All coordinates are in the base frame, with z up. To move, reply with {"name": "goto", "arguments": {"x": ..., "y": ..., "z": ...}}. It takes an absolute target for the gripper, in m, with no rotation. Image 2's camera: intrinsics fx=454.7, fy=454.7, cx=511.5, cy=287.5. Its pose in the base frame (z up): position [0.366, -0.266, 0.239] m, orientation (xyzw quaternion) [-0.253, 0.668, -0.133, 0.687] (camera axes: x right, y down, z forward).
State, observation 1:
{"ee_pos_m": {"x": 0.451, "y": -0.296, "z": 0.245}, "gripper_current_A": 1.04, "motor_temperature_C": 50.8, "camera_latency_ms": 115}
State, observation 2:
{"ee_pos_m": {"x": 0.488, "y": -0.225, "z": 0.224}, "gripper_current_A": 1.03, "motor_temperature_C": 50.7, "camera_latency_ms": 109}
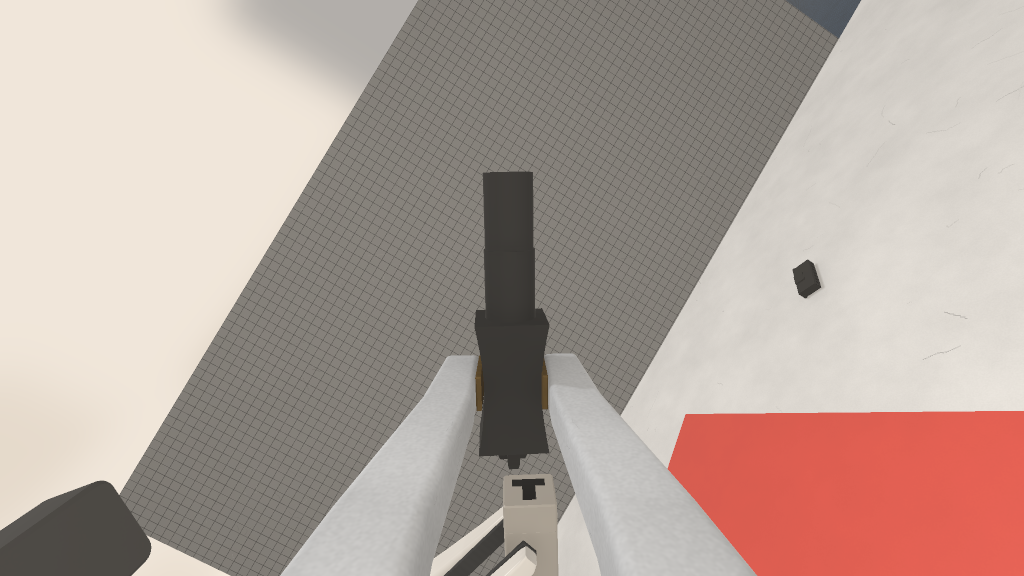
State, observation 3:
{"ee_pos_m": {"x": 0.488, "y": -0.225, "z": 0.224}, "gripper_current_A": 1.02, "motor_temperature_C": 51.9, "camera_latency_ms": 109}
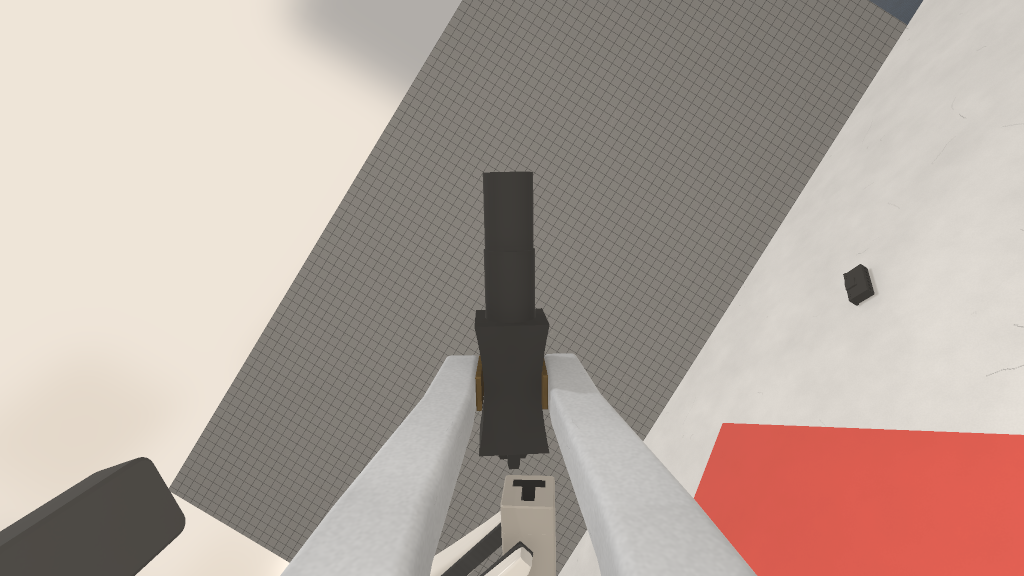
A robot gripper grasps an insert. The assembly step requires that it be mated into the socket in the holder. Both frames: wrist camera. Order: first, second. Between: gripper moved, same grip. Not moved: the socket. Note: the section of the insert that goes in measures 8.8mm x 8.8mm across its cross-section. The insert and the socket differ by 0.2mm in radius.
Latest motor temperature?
51.9 C
